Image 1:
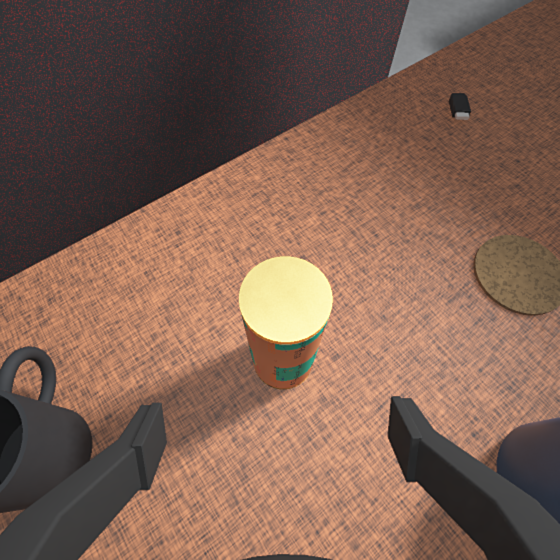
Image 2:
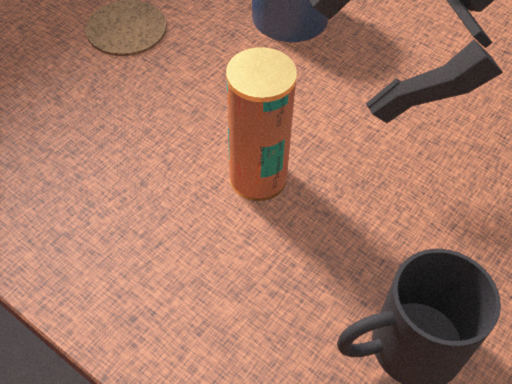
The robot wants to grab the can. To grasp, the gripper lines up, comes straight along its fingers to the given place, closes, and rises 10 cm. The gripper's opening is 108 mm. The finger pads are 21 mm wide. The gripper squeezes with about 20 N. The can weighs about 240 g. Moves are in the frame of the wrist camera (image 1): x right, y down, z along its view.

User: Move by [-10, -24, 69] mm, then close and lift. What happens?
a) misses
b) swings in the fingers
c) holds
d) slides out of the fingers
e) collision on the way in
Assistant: c

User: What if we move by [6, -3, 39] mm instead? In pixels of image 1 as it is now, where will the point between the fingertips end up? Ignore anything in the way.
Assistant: [287, 390]

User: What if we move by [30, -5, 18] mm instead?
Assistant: [333, 396]

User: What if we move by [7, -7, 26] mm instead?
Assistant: [290, 389]
